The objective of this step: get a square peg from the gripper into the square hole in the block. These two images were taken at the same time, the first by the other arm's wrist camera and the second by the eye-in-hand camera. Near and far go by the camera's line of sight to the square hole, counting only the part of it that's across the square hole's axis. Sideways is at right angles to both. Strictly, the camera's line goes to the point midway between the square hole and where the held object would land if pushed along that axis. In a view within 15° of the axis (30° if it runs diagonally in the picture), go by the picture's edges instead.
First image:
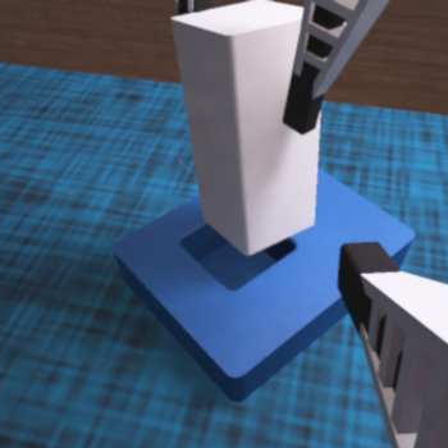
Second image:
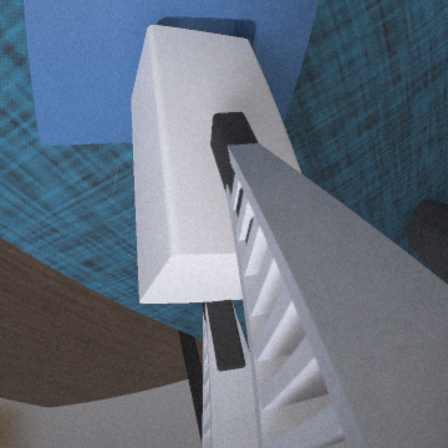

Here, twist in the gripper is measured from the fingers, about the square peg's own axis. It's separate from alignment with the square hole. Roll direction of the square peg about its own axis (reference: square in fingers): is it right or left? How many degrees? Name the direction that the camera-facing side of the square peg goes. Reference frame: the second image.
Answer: right, 12°
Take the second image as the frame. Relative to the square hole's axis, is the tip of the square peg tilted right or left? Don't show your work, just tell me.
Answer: right
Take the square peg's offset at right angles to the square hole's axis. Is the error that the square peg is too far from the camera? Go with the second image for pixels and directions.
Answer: No
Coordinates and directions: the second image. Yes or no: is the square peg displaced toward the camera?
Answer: Yes
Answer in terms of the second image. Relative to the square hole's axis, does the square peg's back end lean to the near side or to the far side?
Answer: far side
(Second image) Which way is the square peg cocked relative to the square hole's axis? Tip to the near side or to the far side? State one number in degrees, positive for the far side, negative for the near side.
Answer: -7
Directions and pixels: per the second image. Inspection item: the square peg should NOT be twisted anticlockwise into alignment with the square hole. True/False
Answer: False
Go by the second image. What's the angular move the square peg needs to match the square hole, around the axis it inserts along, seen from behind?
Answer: 6 degrees counterclockwise
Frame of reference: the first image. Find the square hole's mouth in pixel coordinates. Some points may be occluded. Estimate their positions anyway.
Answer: [237, 242]
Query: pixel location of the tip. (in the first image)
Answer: [257, 220]
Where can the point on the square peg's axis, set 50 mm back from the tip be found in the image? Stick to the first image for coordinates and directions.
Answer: [250, 92]
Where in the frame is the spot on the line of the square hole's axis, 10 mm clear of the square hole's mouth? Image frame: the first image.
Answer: [236, 226]
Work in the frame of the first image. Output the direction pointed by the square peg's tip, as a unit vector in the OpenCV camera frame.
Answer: [0.06, 0.71, 0.70]
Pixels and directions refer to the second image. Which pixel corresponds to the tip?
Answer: [187, 72]
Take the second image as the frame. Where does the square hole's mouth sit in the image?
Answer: [204, 66]
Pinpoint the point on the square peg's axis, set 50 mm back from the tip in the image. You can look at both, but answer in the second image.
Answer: [213, 201]
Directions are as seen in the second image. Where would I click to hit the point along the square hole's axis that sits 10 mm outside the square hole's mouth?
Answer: [211, 80]
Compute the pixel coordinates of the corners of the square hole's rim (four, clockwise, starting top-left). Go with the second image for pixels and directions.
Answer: [158, 19], [258, 22], [240, 106], [151, 109]
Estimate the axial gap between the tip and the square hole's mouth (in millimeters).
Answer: 9.4 mm
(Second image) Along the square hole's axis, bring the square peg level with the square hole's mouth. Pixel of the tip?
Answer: [181, 59]
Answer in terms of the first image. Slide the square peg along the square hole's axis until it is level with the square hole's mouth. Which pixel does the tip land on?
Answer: [257, 236]
